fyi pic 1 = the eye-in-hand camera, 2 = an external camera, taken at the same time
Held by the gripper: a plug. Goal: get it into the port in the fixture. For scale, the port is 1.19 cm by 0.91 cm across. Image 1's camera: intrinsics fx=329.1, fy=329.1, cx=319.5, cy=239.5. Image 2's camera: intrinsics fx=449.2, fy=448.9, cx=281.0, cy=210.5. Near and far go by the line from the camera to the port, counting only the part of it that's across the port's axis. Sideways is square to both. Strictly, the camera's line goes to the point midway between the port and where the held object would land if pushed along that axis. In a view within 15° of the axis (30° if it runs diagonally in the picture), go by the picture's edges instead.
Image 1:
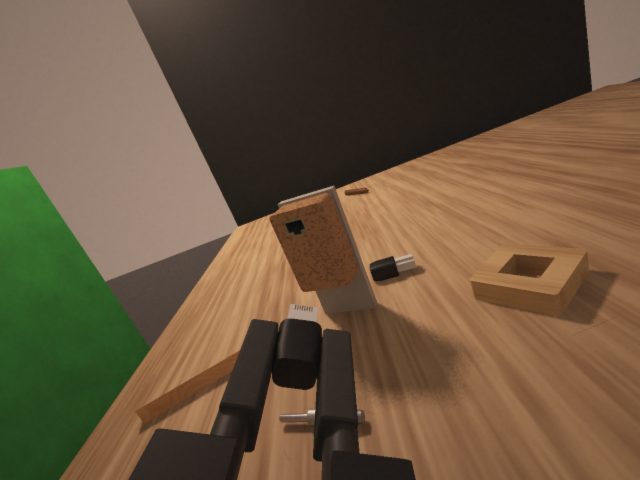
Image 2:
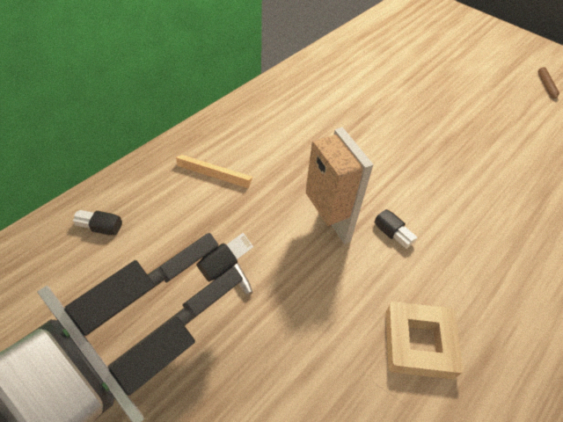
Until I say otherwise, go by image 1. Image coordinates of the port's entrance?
x=295, y=226

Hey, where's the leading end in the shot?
x=303, y=311

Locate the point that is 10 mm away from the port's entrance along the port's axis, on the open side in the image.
x=288, y=233

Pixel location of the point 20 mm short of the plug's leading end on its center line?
x=299, y=342

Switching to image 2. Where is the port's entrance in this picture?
x=321, y=164

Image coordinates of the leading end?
x=246, y=240

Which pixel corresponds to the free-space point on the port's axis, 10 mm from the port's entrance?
x=308, y=168

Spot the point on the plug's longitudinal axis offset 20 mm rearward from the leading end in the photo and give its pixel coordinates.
x=223, y=257

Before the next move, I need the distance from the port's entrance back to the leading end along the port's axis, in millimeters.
70

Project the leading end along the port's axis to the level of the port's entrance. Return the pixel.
x=337, y=206

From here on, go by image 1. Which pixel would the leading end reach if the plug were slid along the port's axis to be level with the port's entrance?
x=344, y=240

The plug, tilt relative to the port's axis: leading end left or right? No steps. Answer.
left

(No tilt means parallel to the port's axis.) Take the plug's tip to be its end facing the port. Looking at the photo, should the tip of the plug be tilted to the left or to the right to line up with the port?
To the right.

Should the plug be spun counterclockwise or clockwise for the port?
Counterclockwise

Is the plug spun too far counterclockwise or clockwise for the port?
Clockwise

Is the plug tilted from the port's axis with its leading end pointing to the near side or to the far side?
far side

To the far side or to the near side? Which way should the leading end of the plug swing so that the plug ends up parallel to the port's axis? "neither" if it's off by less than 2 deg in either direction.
near side

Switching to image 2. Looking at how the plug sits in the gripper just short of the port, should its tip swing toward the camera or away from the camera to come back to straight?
Its tip should swing 9° toward the camera.

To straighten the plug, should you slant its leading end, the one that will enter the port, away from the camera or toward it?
toward

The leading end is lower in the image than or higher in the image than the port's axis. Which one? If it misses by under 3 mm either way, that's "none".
lower
